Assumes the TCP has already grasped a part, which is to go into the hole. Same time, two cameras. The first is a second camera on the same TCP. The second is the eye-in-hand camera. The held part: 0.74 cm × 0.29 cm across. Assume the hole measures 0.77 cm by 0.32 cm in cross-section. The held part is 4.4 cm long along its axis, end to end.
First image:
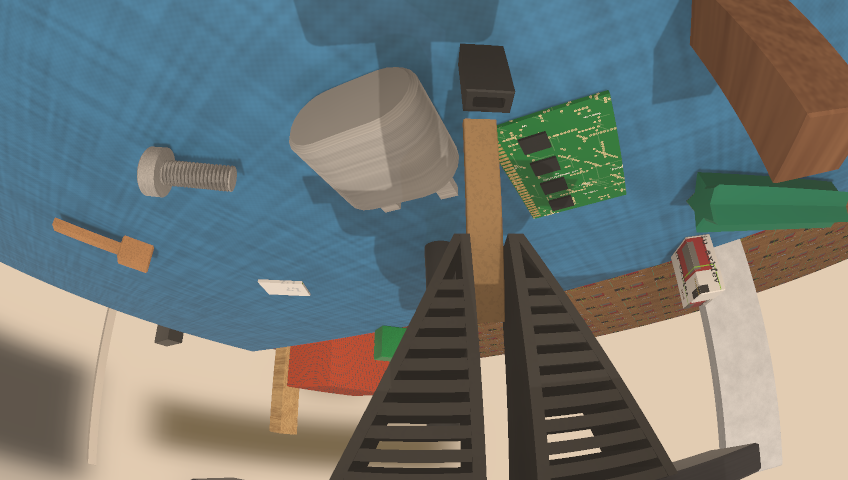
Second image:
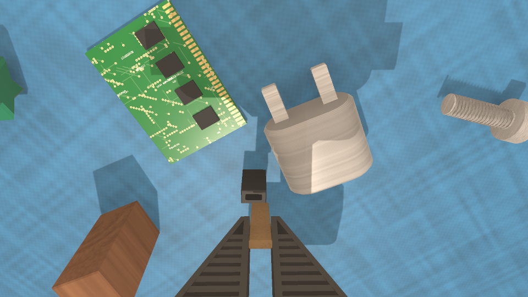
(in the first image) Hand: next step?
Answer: Swing the part's rear end 4° right and 18° closer to the camera, pivoting on its leading end. Shift the part 2.9 mm right and 0.7 mm farther from the camera. Then guide it straight in.
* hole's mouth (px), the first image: (488, 102)
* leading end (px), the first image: (479, 121)
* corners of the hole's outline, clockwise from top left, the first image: (473, 96), (505, 98), (503, 108), (472, 106)
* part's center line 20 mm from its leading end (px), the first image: (483, 208)
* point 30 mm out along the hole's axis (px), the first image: (504, 209)
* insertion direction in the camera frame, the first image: [0.00, -0.89, 0.46]
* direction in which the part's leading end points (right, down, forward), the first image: [0.00, -0.99, 0.15]
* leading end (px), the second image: (260, 205)
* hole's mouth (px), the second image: (253, 197)
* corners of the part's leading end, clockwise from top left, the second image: (251, 202), (268, 202), (268, 209), (251, 209)
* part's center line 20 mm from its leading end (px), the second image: (260, 220)
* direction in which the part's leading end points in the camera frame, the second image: [-0.01, -0.12, 0.99]
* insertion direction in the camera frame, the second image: [-0.01, -0.43, 0.90]
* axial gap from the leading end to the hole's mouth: 6.8 mm
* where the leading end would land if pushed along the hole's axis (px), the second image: (260, 197)
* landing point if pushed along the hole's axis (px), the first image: (476, 101)
